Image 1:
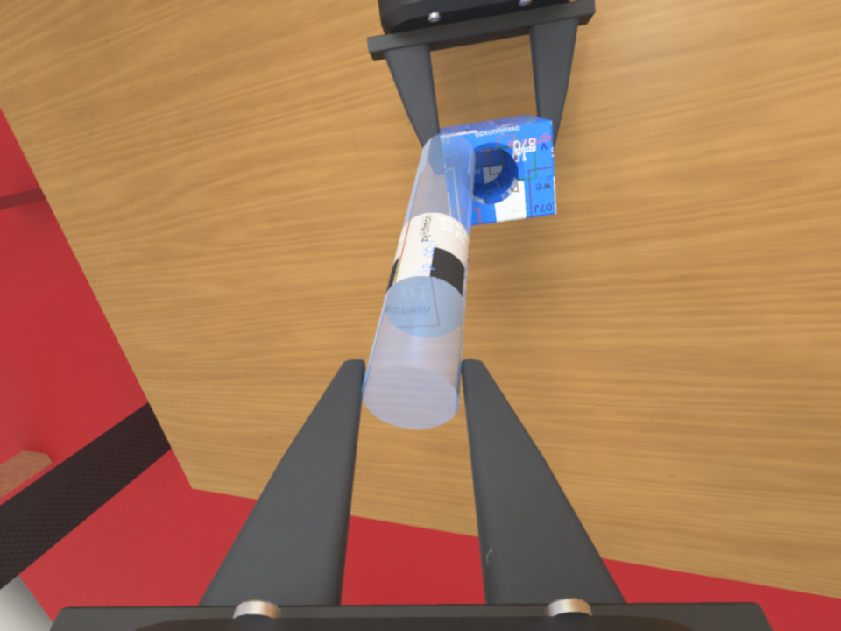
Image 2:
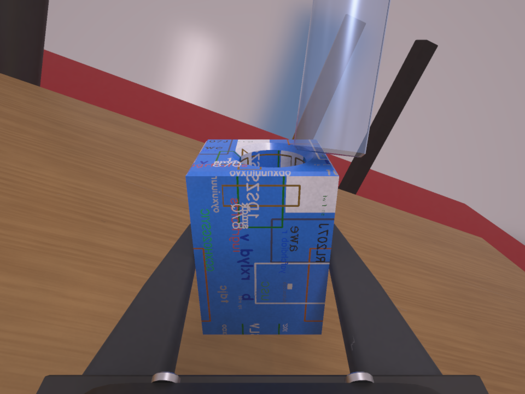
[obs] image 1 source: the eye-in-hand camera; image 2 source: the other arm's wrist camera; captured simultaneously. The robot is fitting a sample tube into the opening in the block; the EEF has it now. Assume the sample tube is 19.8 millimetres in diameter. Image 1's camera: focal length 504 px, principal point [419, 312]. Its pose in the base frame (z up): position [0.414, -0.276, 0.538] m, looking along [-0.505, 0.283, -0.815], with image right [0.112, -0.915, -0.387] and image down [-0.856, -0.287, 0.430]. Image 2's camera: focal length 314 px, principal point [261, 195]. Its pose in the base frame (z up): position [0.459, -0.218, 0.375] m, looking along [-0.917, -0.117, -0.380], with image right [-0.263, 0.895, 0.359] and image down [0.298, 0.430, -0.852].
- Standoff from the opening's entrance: 3 mm

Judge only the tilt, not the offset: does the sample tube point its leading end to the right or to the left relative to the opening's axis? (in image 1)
Right

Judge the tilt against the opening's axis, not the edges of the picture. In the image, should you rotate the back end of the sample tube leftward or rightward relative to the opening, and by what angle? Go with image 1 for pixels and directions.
Rightward, 4°
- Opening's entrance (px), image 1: [491, 177]

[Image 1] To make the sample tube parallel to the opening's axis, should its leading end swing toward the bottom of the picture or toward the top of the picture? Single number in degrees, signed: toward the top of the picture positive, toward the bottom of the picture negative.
-18
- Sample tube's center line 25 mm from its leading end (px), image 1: [443, 190]
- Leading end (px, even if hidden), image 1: [448, 158]
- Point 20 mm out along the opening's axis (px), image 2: [273, 86]
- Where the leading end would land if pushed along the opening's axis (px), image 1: [448, 157]
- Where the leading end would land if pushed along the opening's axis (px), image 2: [327, 164]
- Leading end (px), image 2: [328, 153]
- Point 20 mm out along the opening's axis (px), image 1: [496, 186]
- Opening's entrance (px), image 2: [272, 153]
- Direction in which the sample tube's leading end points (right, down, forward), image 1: [0.11, -0.66, 0.74]

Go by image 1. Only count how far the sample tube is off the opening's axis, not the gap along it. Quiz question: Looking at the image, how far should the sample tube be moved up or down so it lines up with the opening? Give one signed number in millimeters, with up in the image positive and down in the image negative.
-7 mm

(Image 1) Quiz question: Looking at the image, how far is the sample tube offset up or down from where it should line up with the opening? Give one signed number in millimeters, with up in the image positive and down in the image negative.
+7 mm
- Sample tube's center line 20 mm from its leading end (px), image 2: [339, 79]

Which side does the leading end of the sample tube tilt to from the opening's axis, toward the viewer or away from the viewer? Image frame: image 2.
Toward

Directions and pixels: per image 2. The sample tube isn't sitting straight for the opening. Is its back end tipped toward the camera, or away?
Away

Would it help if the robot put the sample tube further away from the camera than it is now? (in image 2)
Yes
